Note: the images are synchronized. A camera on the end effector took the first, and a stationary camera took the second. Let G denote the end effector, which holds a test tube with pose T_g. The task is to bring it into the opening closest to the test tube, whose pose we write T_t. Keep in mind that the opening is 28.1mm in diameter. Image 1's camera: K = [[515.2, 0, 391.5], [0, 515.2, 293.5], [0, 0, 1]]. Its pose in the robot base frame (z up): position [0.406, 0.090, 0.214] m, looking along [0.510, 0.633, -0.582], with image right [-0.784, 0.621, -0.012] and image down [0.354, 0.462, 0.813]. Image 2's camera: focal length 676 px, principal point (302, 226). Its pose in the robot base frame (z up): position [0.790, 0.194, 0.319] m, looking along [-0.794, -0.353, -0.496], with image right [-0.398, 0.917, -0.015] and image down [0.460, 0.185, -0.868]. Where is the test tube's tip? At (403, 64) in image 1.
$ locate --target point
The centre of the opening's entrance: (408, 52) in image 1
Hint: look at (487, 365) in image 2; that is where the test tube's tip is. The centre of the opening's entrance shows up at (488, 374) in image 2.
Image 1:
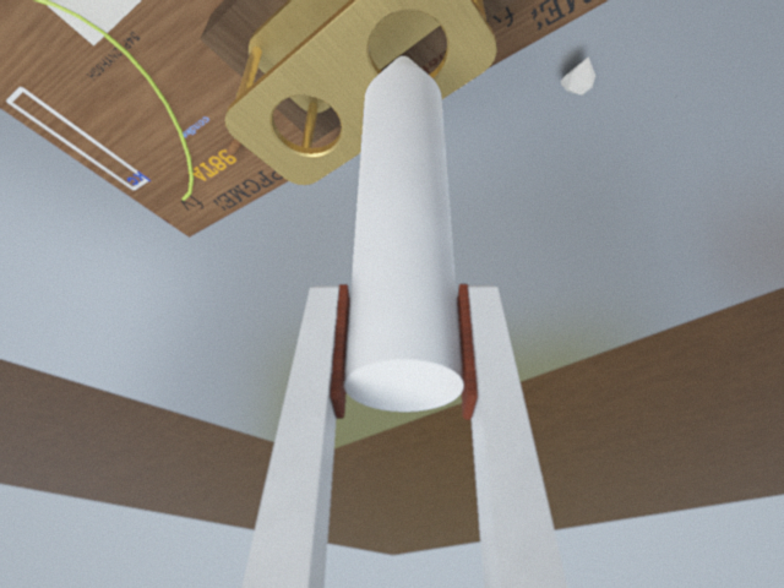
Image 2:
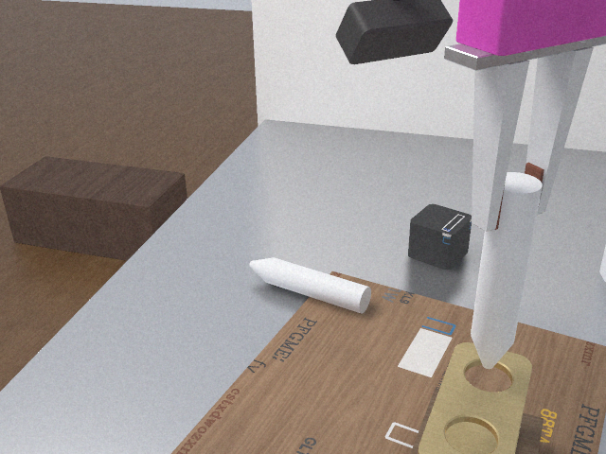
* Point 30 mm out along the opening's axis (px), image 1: (408, 102)
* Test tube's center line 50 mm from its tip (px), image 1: (403, 160)
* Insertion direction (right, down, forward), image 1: [0.01, -0.81, 0.58]
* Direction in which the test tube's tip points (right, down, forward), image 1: [0.01, -0.81, 0.58]
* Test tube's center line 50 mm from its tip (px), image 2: (498, 297)
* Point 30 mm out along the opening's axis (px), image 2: (494, 335)
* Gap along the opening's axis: 8.0 mm
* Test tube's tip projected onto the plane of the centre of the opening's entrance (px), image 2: (486, 375)
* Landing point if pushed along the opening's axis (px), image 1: (403, 52)
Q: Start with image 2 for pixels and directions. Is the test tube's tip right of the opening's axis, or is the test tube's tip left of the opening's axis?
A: Left
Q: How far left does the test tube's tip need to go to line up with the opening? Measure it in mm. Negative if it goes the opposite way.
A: -1.2
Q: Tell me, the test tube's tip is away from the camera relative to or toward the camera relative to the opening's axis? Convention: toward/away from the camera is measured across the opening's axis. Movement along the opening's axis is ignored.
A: Toward
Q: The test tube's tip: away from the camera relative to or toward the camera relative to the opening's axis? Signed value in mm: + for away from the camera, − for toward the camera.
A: -1.4
